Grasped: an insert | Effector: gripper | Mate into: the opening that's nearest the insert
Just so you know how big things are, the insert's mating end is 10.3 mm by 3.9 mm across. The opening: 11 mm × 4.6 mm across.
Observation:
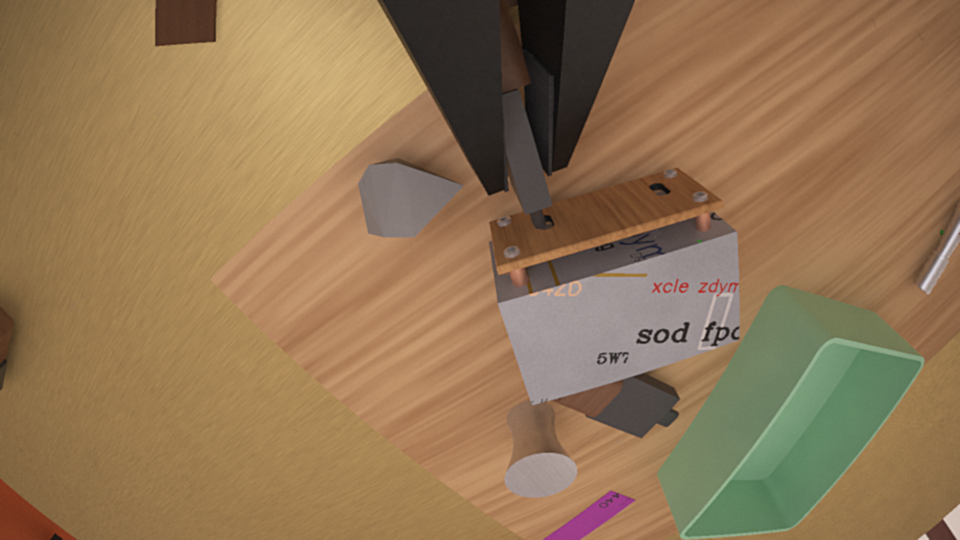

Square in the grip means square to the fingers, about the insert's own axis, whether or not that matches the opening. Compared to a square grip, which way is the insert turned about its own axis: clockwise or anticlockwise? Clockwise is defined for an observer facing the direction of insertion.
clockwise
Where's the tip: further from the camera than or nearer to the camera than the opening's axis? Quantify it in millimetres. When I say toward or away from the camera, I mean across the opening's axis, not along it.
0.8 mm further
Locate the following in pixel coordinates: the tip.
(538, 222)
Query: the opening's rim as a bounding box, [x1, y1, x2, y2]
[536, 215, 553, 229]
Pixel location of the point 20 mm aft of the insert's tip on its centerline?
(521, 166)
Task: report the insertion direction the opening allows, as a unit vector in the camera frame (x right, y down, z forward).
[0.29, 0.85, 0.43]
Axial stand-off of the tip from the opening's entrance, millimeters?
0.3 mm
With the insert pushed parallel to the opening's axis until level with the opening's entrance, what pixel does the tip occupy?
(538, 222)
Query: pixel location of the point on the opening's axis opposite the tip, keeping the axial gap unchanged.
(544, 221)
